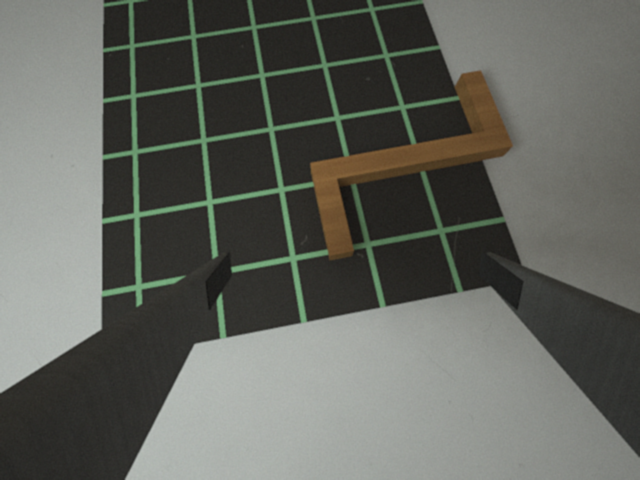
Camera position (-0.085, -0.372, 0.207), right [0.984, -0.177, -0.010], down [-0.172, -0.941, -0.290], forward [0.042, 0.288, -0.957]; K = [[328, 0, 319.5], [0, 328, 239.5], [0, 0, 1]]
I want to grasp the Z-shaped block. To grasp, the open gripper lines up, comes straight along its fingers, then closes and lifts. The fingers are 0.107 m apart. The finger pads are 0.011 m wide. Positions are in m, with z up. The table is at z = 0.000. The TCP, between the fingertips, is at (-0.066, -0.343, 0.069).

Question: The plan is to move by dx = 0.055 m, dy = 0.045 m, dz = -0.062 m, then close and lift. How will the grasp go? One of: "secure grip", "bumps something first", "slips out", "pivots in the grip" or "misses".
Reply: bumps something first

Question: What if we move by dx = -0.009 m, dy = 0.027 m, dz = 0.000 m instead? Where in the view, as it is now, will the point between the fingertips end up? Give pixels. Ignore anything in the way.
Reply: (323, 208)

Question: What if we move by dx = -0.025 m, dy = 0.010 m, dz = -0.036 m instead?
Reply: (299, 269)

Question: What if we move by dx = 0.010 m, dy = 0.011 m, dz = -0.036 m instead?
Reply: (363, 254)
